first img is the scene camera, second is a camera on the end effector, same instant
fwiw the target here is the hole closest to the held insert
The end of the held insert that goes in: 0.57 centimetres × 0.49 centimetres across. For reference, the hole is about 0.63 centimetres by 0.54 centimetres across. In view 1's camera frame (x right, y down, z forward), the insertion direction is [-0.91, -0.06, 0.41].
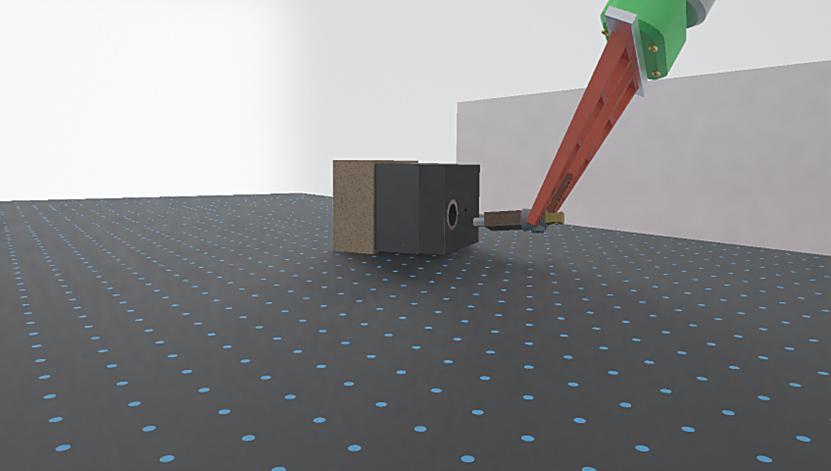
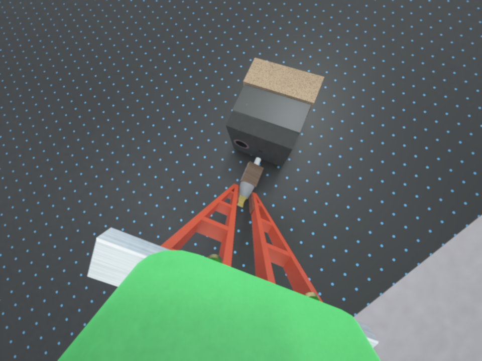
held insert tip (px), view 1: [474, 222]
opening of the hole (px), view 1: [465, 212]
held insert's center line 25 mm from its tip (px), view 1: [514, 220]
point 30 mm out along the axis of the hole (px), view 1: [512, 214]
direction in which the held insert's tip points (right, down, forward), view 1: [-0.91, 0.04, 0.40]
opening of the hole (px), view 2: [261, 151]
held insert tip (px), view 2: [258, 158]
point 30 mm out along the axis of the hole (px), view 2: [249, 177]
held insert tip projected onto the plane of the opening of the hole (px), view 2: [260, 153]
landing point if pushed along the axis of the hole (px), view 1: [465, 221]

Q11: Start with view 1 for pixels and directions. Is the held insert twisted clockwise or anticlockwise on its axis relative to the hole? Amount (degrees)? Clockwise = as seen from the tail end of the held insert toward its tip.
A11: Can't tell exactly from this view: somewhere between 42 degrees clockwise and 0 degrees. I'd look again from closer, or from another side.

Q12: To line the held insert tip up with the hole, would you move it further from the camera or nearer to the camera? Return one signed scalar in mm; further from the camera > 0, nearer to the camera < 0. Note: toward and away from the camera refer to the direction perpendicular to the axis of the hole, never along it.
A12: 0

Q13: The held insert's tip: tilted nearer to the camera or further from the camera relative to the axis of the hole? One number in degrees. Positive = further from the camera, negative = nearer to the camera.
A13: 0
